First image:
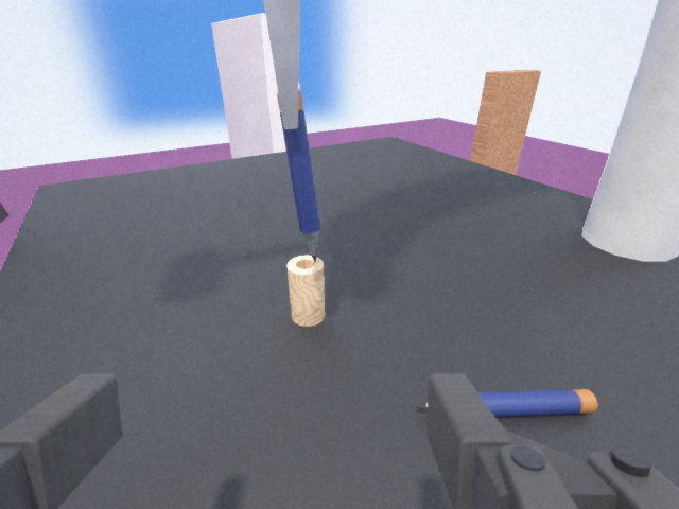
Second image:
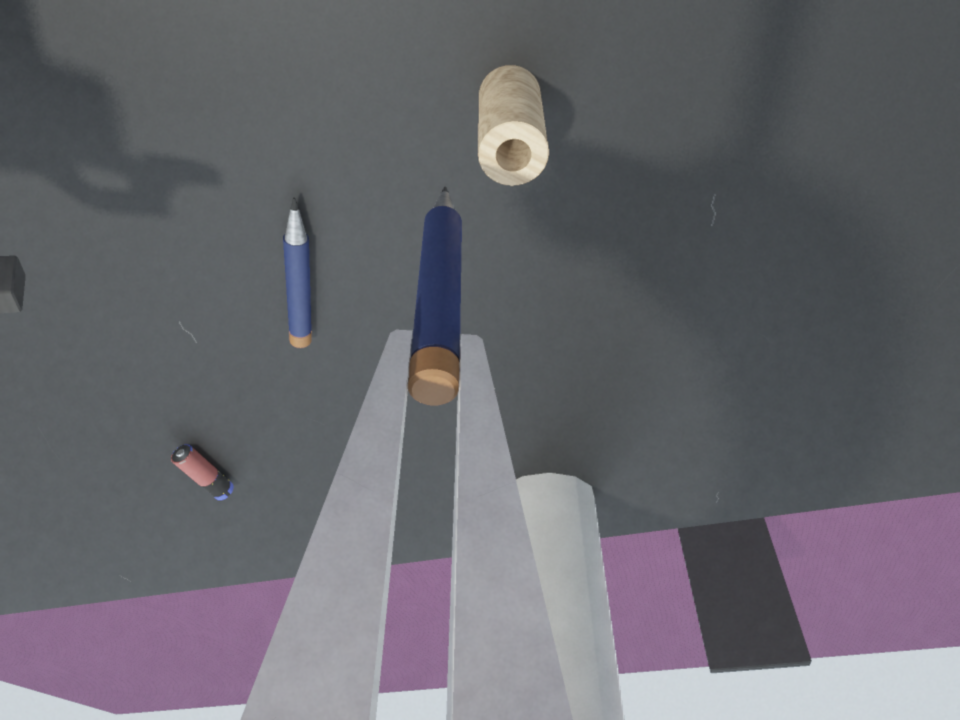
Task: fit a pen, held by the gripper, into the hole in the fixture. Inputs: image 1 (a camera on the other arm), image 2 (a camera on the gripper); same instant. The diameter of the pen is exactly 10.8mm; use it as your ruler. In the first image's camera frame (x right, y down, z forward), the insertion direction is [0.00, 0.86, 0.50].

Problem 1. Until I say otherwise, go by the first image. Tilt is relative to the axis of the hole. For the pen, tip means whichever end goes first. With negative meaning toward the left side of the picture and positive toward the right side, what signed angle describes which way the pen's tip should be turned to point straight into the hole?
-5°
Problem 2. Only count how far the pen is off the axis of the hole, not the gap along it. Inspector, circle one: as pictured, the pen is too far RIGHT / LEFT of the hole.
Right
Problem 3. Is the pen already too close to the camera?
Yes
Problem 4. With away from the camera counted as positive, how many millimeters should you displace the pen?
21.1 mm
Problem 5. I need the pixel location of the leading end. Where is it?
(315, 261)
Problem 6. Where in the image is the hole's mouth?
(305, 264)
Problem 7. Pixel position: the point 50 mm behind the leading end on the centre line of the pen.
(301, 174)
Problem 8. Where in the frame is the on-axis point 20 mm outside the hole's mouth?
(303, 235)
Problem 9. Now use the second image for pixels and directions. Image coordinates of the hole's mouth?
(513, 155)
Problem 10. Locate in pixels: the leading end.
(445, 188)
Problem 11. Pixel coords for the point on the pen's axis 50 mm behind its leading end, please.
(439, 283)
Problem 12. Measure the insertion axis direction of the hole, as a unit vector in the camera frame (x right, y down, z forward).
[0.00, -0.75, 0.66]
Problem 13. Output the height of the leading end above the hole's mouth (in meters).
0.0140 m
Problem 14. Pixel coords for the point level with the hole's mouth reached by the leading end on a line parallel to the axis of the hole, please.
(446, 164)
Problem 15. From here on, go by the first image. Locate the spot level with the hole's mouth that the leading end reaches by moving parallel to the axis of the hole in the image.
(316, 282)
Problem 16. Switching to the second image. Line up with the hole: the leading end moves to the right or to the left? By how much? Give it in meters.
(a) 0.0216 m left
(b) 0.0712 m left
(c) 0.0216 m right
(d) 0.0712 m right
c
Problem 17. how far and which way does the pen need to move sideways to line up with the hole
21.6 mm right
